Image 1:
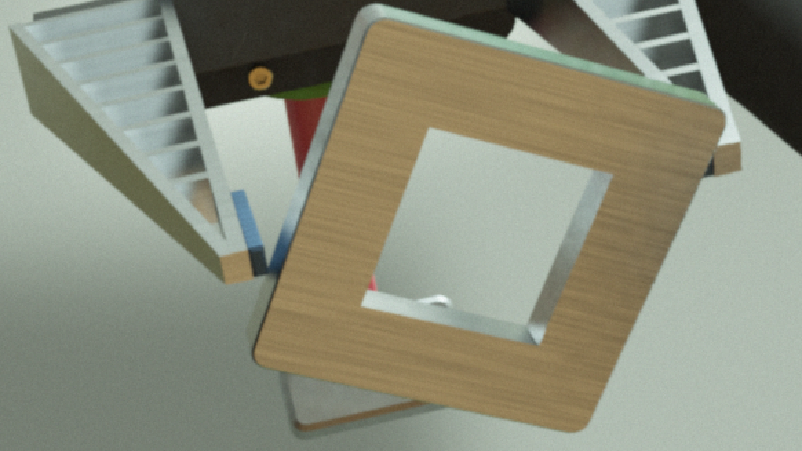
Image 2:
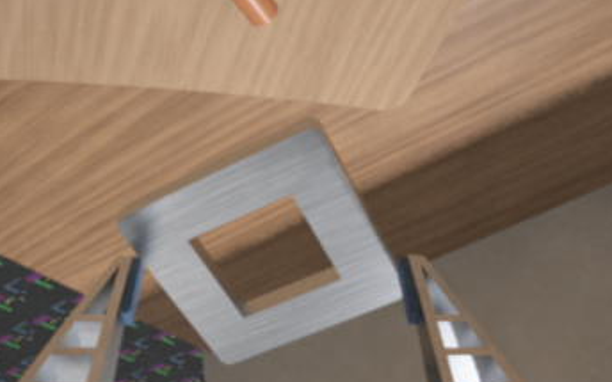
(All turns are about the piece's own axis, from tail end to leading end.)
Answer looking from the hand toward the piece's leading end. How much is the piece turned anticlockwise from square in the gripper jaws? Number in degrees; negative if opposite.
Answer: 28
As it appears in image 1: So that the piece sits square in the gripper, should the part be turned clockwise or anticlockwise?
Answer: Anticlockwise
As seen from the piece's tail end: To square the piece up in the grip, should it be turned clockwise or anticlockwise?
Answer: Clockwise
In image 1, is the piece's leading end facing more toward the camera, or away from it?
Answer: Toward
